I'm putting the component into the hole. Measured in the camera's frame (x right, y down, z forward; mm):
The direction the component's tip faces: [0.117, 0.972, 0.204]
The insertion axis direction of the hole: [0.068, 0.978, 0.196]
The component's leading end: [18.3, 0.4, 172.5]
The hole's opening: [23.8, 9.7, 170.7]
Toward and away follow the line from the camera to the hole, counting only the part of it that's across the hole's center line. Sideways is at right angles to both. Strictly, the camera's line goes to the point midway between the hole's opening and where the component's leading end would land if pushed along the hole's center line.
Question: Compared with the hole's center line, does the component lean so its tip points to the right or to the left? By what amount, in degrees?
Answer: Right, 3°
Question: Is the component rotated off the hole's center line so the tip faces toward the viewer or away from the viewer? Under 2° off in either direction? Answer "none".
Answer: none
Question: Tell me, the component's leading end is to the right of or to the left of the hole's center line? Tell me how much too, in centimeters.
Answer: Left, 0.53 cm
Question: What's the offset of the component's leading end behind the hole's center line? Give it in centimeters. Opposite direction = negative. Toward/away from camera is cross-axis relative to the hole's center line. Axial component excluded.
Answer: 0.30
